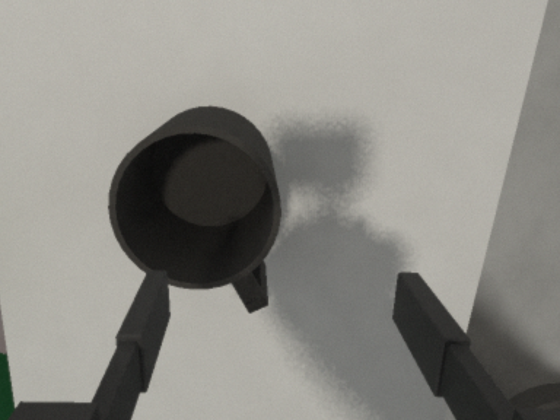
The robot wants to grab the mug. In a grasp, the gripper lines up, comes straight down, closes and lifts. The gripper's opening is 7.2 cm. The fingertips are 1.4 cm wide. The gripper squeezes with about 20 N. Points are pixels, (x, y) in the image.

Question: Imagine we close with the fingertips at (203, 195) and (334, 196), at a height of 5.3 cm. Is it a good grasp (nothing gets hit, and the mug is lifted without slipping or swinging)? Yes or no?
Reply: Yes
